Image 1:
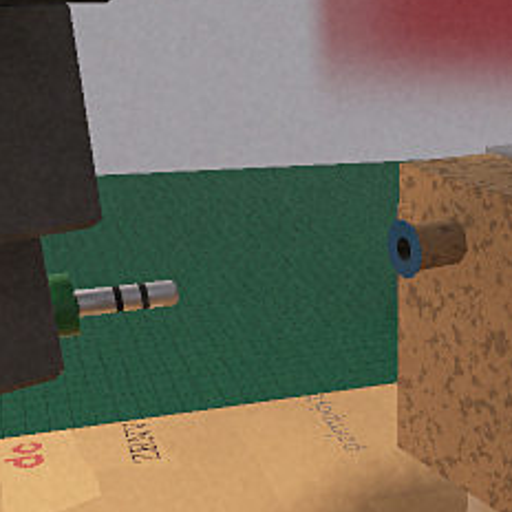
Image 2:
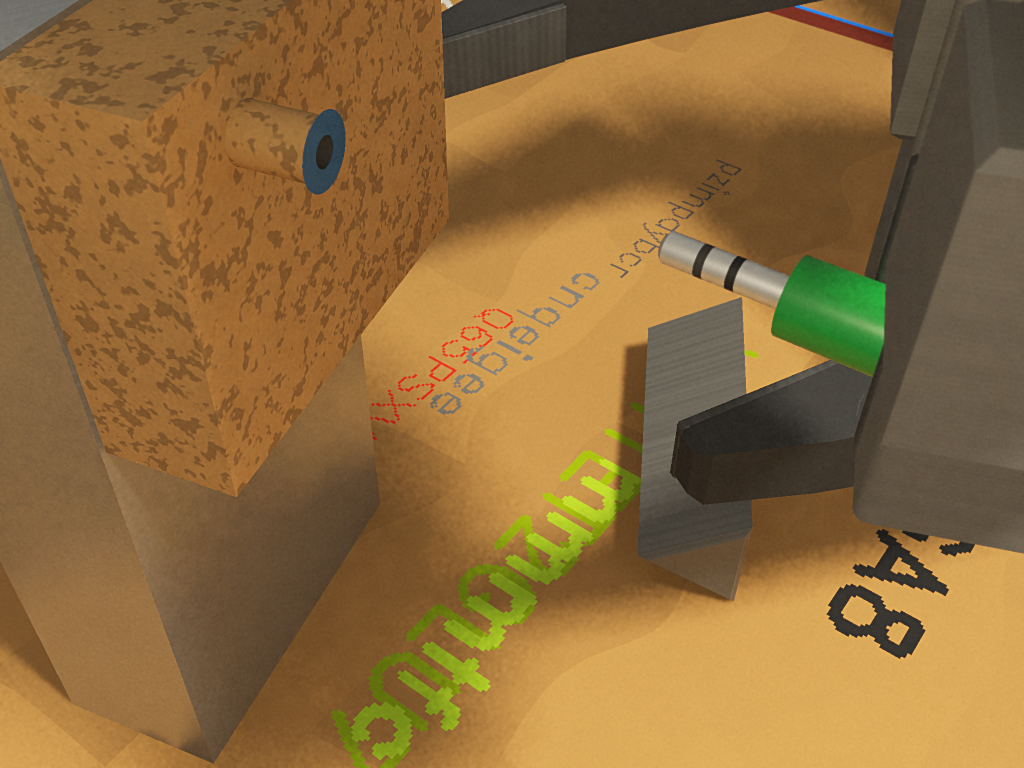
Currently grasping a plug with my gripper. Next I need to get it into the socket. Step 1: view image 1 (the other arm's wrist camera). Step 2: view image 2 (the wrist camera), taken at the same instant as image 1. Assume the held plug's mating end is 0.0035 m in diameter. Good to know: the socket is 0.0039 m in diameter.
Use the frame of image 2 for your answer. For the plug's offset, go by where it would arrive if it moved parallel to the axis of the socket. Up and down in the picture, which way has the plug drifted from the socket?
Down
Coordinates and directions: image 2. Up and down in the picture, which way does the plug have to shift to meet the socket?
Up
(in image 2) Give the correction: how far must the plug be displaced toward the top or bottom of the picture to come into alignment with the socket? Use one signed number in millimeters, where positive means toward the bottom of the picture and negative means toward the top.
-1 mm
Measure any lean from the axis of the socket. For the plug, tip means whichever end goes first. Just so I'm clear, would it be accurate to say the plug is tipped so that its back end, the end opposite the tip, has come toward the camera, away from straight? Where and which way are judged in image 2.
Yes
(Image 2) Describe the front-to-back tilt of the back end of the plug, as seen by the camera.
Leaning toward the camera
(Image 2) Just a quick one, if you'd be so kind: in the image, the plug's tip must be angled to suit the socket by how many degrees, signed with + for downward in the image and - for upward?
+7.3°
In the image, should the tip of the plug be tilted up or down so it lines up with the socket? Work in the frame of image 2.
down
